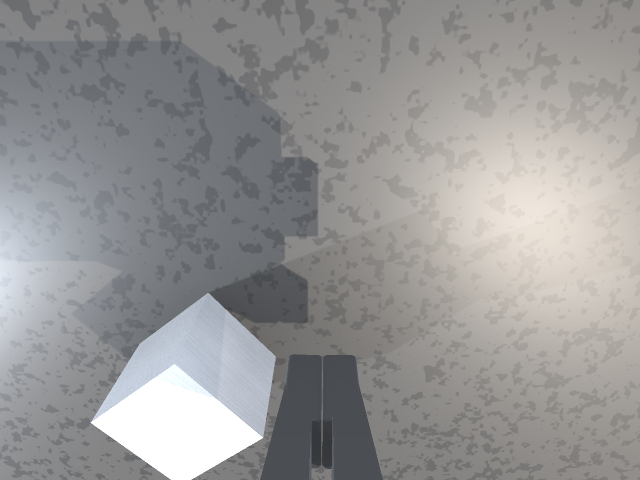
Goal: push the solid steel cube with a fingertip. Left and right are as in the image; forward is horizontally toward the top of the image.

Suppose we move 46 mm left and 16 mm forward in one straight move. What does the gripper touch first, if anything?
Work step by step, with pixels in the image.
Path of the gripper's tip: [322, 377] to [157, 332]
Height above the table: 26 mm to 26 mm
After 18 mm, a finger hits the solid steel cube at [226, 407].
Answer: The solid steel cube
